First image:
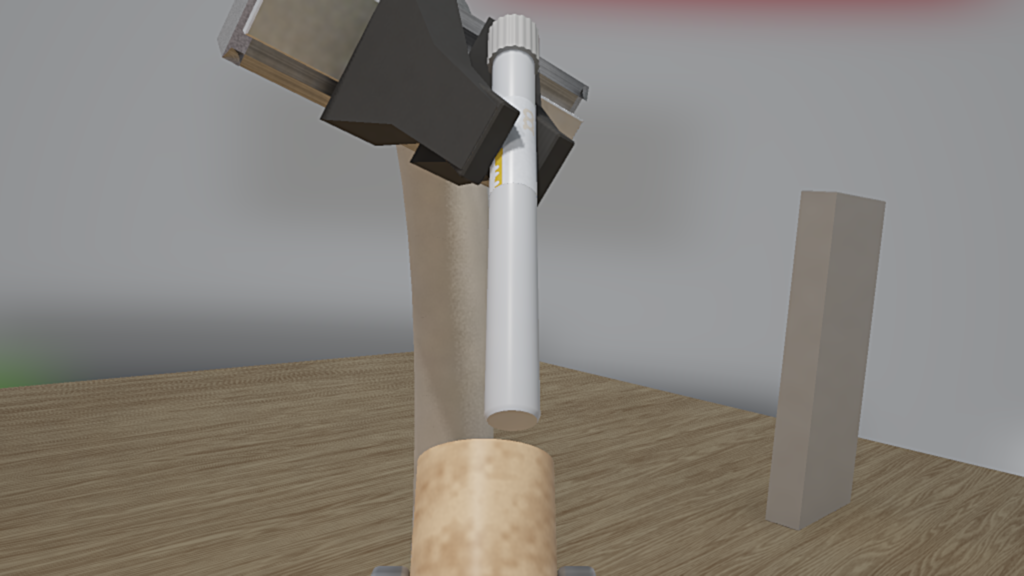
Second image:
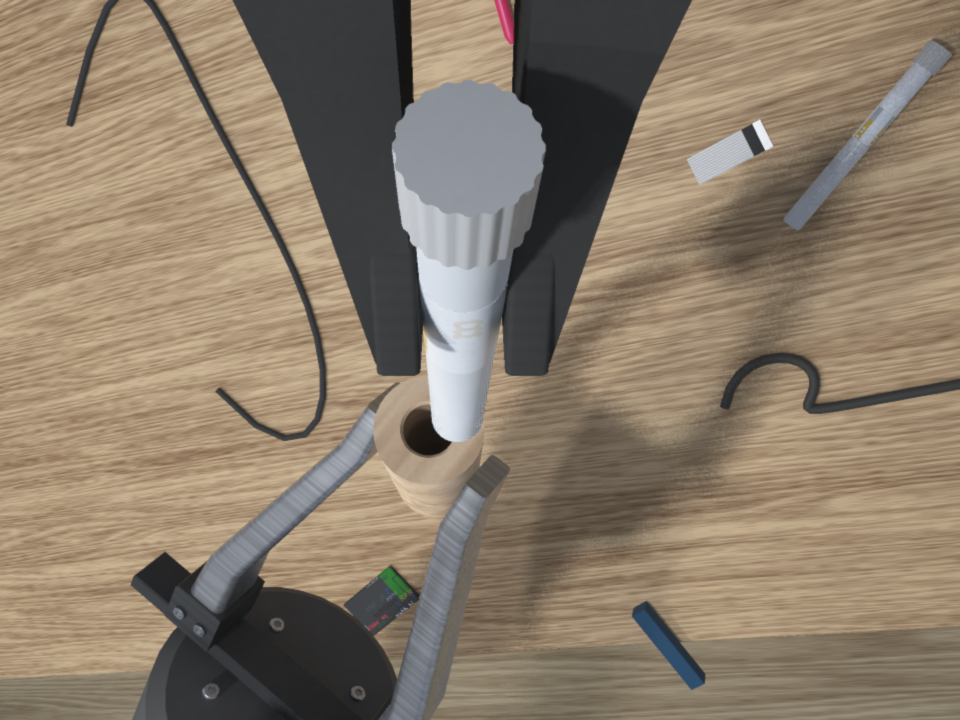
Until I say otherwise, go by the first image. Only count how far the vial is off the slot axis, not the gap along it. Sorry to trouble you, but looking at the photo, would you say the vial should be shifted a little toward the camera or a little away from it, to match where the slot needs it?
toward
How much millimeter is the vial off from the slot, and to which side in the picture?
4.4 mm to the right
